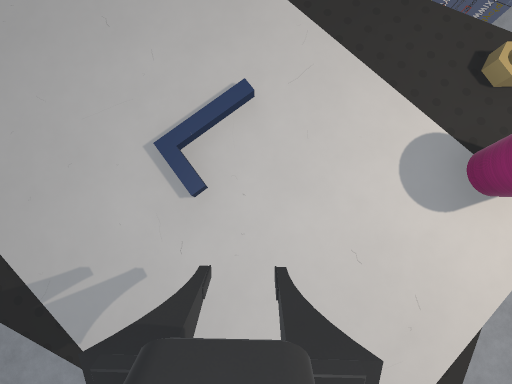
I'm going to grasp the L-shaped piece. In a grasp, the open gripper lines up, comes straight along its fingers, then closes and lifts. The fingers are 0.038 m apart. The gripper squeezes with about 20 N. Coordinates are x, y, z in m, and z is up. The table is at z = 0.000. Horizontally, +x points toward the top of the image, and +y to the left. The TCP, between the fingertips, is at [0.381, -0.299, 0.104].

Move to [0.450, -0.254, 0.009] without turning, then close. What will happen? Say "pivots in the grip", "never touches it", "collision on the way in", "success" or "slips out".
collision on the way in

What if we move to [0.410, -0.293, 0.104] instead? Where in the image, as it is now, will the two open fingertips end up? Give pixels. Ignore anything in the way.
[204, 221] and [265, 222]

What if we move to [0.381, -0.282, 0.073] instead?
[197, 262] and [249, 263]

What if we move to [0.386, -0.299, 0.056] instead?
[223, 252] and [270, 253]

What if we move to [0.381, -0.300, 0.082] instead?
[220, 264] and [275, 265]
